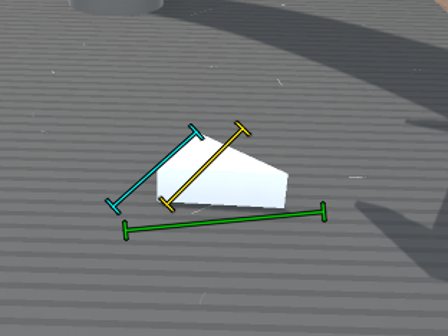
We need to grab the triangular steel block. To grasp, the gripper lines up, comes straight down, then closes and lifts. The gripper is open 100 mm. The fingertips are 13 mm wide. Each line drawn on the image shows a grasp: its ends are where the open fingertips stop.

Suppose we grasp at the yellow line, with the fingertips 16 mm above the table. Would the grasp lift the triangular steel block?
Yes.
